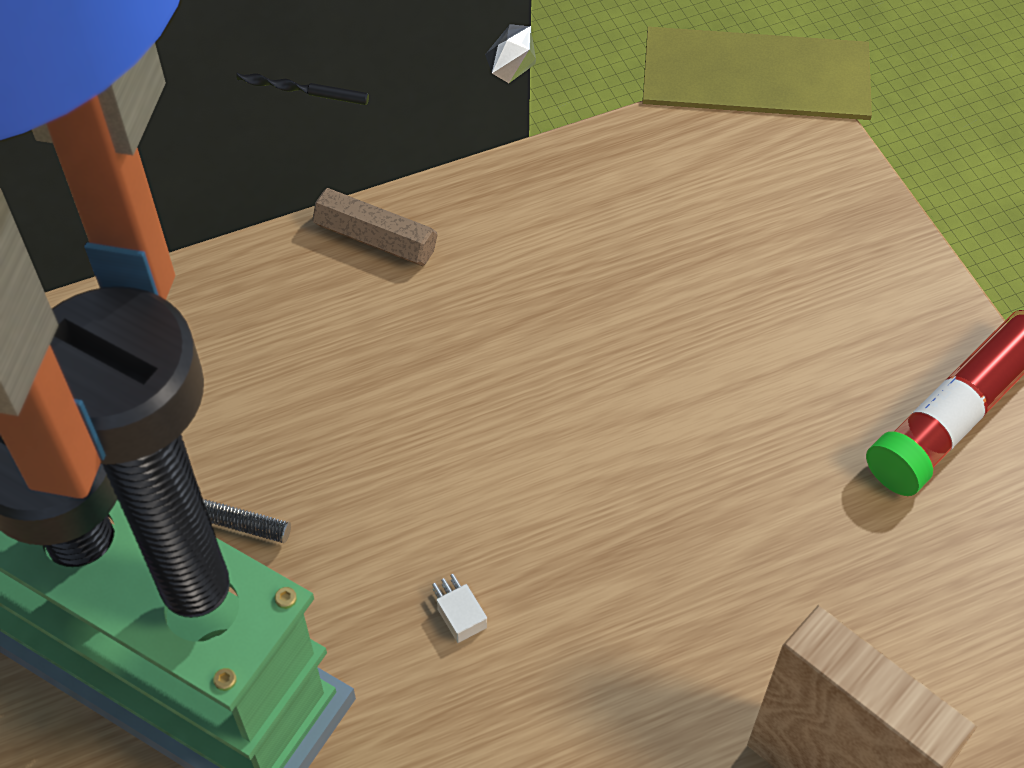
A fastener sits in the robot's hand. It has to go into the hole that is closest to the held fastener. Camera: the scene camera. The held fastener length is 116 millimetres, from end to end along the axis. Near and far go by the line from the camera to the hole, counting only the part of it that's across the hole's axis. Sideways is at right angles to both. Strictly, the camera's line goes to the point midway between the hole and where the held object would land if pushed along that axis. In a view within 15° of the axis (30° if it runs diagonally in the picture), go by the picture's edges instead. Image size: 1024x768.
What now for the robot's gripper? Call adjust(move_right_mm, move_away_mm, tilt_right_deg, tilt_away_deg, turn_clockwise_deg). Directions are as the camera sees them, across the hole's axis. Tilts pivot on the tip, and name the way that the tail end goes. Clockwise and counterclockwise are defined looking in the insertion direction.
adjust(-0.4, -0.4, 0, 0, 0)
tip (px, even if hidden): (195, 587)
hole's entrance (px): (201, 607)
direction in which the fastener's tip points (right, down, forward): [0.00, 0.55, 0.84]
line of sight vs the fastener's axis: 28 degrees
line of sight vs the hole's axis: 27 degrees
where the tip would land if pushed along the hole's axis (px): (202, 605)
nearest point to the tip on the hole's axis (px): (194, 588)
